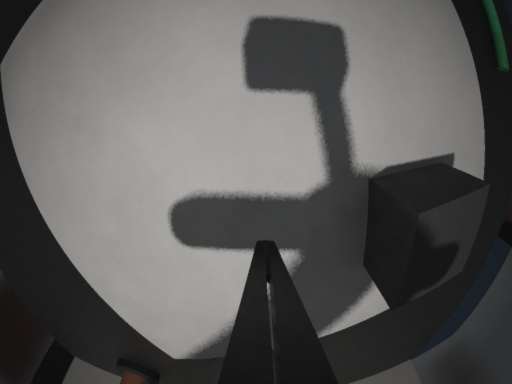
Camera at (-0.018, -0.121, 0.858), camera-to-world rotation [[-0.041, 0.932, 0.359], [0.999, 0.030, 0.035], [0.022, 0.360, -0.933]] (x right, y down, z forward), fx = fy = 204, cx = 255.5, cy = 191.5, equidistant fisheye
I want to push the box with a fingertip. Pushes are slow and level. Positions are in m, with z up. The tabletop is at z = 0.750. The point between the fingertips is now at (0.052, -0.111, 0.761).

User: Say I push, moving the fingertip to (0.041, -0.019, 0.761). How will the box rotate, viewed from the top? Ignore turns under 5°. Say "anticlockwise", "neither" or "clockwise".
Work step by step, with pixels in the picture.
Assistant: The push goes from (265, 244) to (398, 225).
In the picture, it goes mostly right.
The center of mass is at (425, 231). Projected to the push's height, it's at (414, 222).
The push's line passes through the center of mass.
Pushing right, through the center of mass, slides it with almost no turn.
Answer: neither

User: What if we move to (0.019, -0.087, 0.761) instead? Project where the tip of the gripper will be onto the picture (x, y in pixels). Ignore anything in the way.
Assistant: (314, 192)
